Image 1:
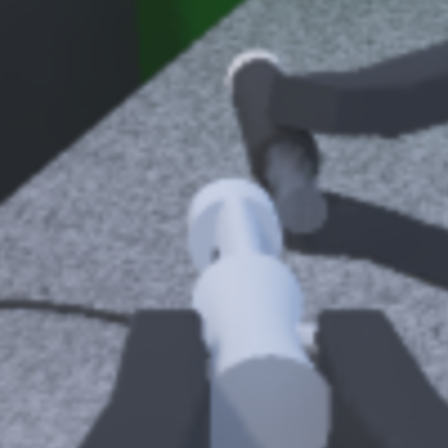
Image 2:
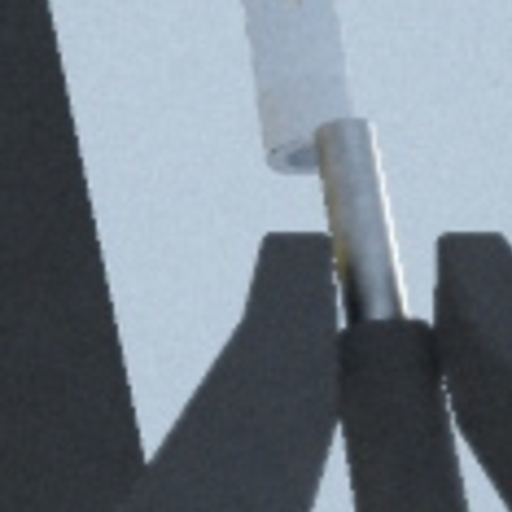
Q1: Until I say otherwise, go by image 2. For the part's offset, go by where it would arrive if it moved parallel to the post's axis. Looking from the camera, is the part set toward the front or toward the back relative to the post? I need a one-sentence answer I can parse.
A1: It is set toward the back.
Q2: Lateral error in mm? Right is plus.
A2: -4.2 mm
